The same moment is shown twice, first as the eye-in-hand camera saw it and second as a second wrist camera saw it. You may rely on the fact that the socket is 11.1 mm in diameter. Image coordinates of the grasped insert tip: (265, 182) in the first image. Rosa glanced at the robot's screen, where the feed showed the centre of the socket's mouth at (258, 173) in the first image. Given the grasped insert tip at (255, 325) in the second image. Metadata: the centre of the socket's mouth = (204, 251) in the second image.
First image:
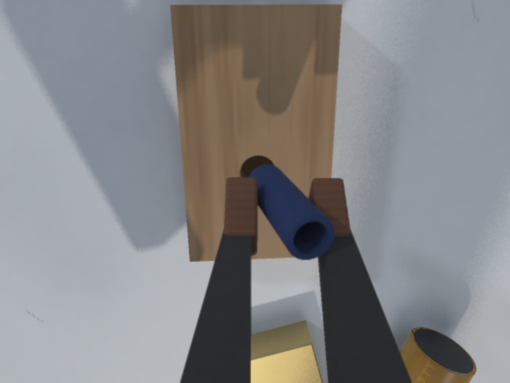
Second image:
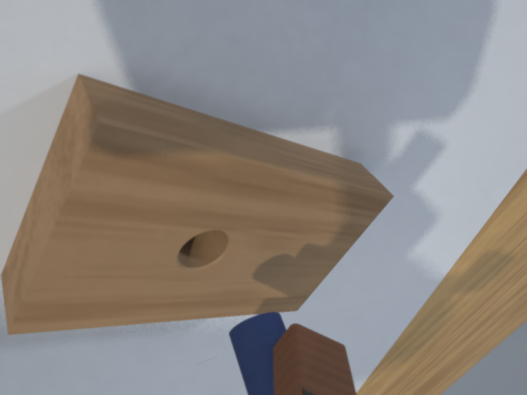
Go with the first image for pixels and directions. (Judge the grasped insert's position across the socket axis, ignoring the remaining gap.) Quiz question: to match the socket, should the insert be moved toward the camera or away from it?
Away from it

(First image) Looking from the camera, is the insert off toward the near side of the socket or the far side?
Near side

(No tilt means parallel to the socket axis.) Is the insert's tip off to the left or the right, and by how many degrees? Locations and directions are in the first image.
The left, 10°

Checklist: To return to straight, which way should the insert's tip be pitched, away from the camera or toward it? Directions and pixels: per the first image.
The tip should be pitched 4° away from the camera.

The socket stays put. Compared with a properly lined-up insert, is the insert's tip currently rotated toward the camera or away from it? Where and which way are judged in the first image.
The tip is rotated 4° toward the camera.
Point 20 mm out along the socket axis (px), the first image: (263, 196)
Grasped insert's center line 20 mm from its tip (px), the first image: (290, 213)
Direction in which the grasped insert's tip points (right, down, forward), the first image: [-0.26, -0.37, 0.89]
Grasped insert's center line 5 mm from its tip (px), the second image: (264, 350)
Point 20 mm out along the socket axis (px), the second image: (247, 331)
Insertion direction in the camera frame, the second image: [-0.46, -0.65, 0.60]
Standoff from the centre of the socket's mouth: 18.4 mm
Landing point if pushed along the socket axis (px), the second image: (216, 254)
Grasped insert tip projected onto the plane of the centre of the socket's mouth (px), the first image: (260, 162)
